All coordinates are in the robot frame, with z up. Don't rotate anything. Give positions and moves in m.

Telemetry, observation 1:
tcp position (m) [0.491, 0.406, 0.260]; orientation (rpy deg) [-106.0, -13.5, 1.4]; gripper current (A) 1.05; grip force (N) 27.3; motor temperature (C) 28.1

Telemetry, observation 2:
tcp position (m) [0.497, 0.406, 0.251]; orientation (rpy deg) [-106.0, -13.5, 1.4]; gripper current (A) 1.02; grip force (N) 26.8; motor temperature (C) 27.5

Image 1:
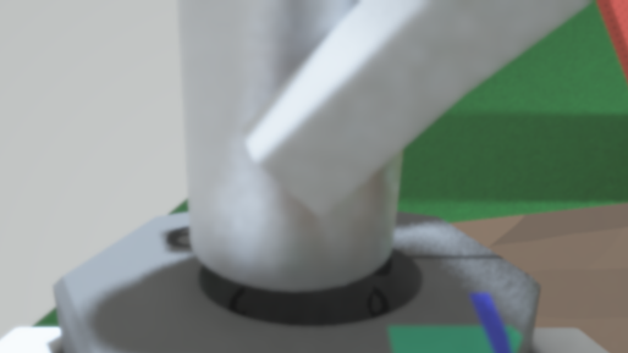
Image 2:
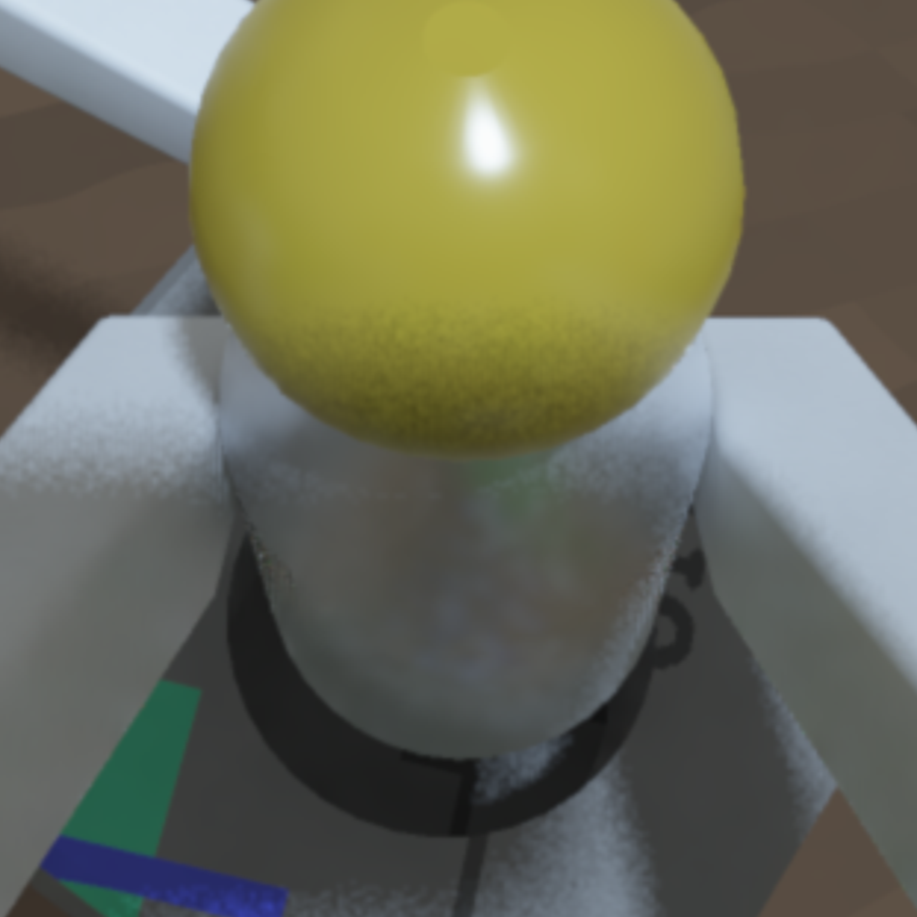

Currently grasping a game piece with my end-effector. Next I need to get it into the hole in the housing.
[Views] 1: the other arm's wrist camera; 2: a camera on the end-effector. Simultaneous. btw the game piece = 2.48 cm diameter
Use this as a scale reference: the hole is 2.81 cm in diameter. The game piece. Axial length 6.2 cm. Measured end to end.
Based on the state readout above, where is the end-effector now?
[0.497, 0.406, 0.251]
